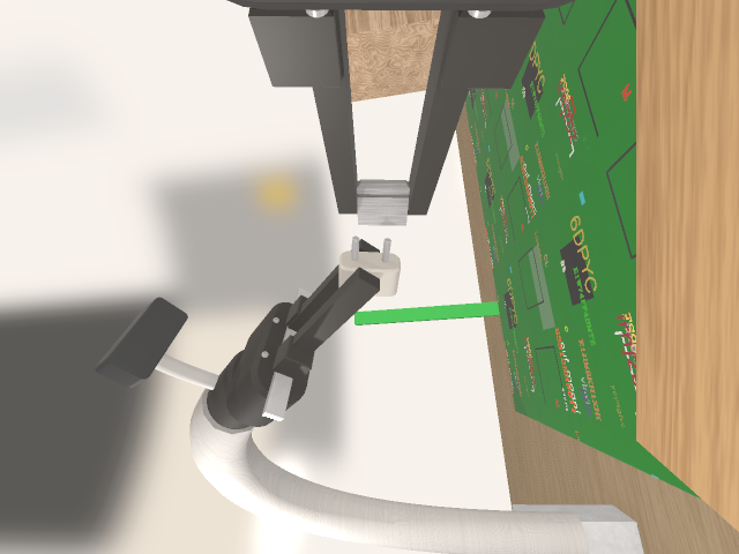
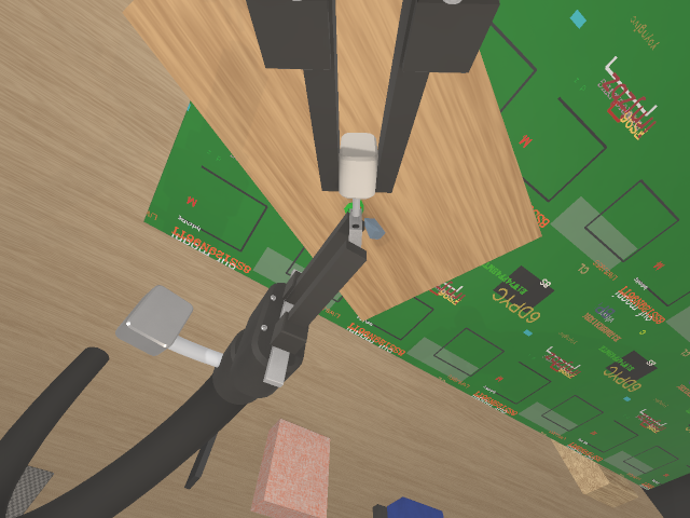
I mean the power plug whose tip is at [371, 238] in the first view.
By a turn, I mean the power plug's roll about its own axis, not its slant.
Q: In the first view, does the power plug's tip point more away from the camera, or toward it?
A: toward
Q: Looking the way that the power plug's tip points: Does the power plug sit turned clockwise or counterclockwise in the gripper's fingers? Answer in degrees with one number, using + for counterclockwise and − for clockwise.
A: -0.6
